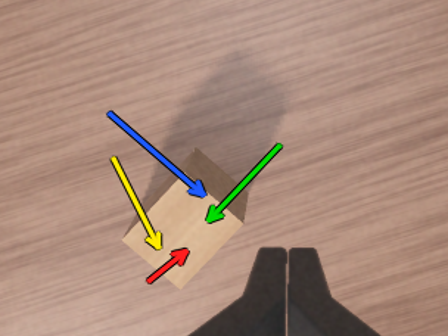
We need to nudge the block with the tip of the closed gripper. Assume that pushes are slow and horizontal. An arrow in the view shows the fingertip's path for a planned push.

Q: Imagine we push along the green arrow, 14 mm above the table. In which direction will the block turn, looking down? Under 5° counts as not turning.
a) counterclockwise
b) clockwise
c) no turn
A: b
